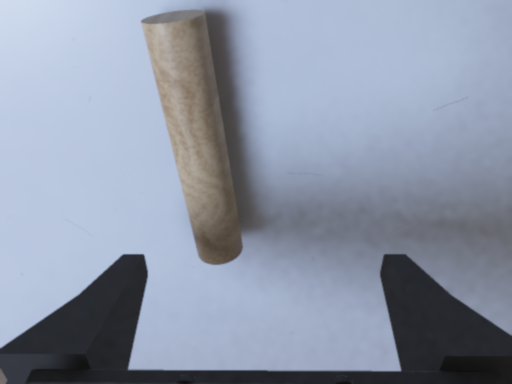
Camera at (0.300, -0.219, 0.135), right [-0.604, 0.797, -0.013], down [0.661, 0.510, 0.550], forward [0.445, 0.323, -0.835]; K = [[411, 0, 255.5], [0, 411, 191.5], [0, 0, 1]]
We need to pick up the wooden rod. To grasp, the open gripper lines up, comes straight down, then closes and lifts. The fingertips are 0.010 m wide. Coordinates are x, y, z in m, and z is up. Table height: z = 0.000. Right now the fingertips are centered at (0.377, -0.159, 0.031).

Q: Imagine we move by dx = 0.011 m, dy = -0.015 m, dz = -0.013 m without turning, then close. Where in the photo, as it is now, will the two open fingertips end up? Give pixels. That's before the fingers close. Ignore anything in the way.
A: (103, 239) and (321, 239)

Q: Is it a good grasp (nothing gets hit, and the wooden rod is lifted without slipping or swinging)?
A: No.

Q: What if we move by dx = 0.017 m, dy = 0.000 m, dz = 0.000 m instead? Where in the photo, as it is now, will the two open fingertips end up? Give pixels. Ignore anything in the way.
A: (124, 290) and (347, 290)

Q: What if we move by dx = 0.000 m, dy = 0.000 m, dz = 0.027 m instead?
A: (124, 328) and (404, 329)

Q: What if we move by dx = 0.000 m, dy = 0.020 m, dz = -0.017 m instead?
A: (200, 257) and (406, 256)
